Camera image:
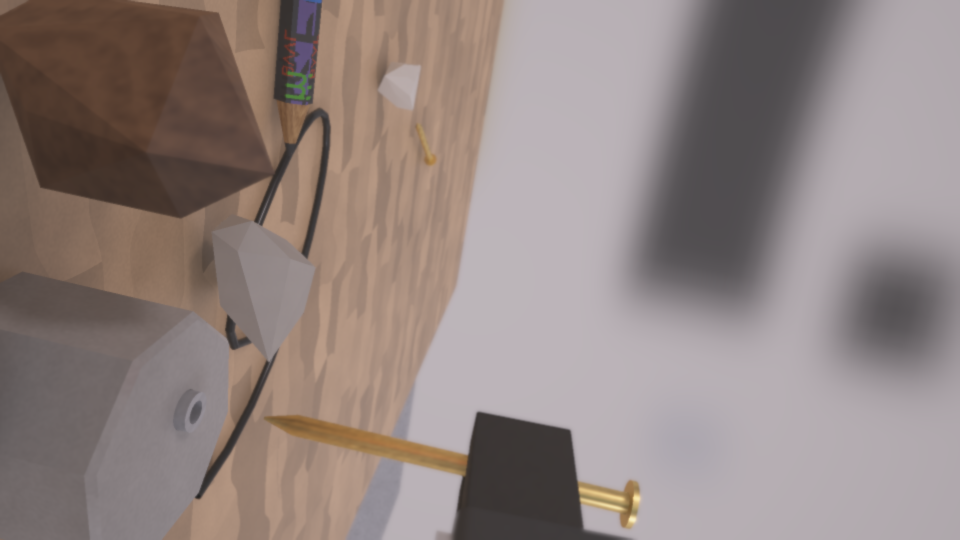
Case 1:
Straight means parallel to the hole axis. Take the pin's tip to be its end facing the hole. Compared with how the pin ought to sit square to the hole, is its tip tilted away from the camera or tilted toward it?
Toward it
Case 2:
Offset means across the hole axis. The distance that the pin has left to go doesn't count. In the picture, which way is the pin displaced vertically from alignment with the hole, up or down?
Up
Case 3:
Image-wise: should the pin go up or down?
Down
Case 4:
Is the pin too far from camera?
Yes
